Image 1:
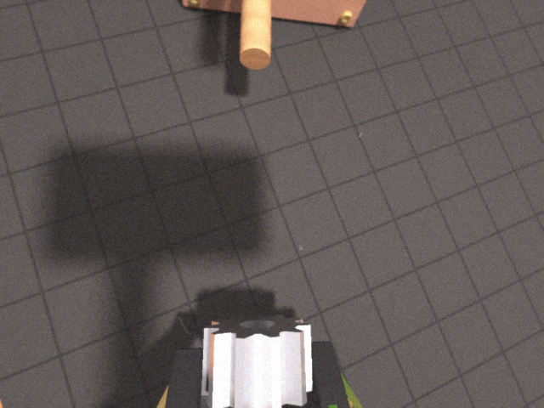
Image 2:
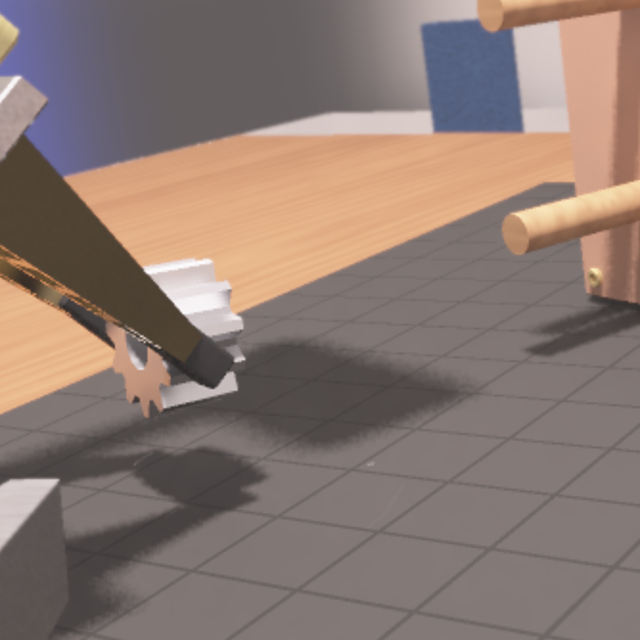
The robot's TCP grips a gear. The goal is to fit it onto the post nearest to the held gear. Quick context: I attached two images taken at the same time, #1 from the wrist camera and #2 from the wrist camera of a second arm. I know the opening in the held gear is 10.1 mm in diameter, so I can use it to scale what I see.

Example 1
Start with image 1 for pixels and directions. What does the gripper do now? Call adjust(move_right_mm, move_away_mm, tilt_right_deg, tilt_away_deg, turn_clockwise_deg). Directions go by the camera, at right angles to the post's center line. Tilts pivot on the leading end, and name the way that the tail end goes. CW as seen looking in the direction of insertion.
adjust(-2.7, -1.4, -1, 4, 0)
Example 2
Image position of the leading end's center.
[257, 323]
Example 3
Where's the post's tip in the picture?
[255, 59]
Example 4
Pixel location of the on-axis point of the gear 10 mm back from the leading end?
[257, 363]
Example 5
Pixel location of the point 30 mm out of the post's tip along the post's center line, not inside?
[252, 148]
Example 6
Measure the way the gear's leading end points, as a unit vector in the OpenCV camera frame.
[-0.01, -0.98, 0.21]
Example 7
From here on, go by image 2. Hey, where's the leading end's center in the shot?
[210, 328]
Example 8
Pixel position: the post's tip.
[515, 234]
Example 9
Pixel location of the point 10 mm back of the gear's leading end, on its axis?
[164, 338]
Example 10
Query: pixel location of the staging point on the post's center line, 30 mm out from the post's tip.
[410, 263]
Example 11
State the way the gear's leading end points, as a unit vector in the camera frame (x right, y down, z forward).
[0.78, -0.15, 0.60]
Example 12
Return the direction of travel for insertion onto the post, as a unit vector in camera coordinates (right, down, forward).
[0.79, -0.21, 0.58]
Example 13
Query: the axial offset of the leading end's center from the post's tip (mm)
81
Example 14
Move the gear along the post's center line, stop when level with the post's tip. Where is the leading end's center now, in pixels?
[523, 240]
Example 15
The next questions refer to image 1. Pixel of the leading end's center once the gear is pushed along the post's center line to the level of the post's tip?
[263, 62]
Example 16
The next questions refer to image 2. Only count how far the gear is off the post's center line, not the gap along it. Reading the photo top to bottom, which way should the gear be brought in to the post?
Toward the top
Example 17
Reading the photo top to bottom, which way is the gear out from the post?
Toward the bottom
